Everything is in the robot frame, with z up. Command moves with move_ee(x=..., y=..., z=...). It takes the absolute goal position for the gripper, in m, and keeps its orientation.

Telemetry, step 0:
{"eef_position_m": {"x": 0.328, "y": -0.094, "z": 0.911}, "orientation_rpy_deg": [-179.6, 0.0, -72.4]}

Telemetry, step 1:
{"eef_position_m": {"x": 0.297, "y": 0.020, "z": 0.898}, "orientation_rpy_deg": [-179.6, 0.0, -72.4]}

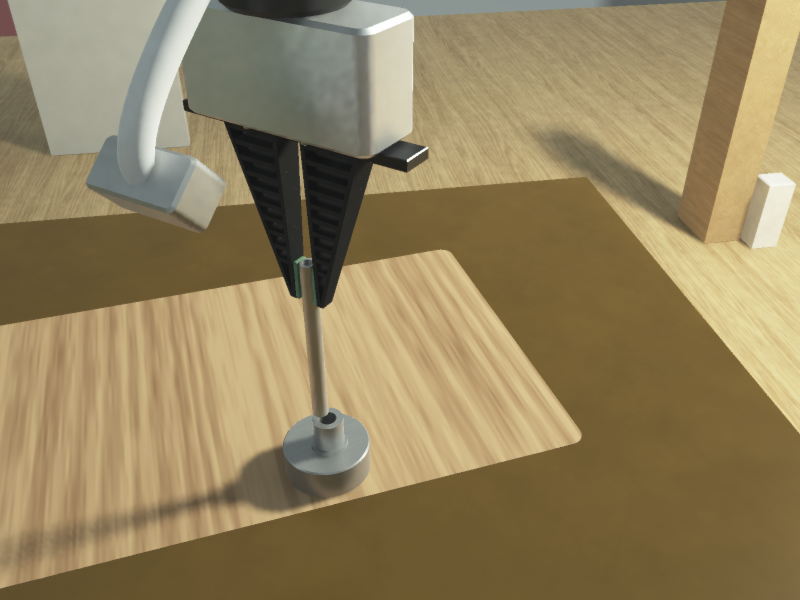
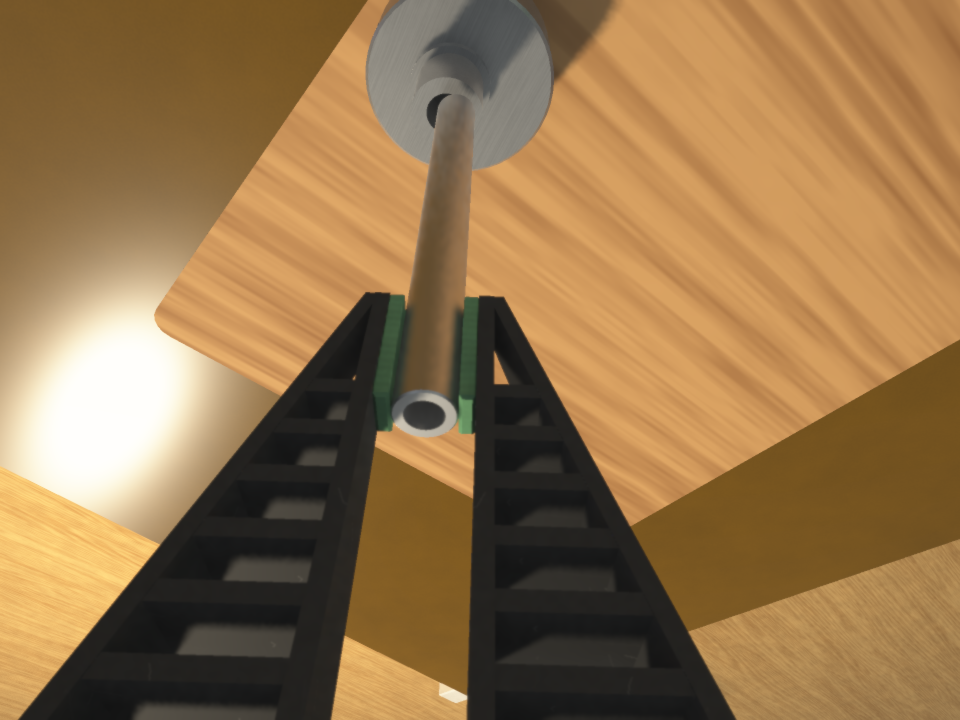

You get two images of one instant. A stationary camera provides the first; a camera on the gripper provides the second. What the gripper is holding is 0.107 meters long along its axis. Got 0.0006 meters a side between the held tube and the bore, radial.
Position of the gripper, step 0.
{"x": 0.328, "y": -0.094, "z": 0.911}
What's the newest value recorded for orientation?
[-179.6, 0.0, -72.4]
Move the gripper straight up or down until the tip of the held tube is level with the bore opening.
move_ee(x=0.297, y=0.020, z=0.892)
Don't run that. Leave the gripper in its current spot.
move_ee(x=0.297, y=0.020, z=0.898)
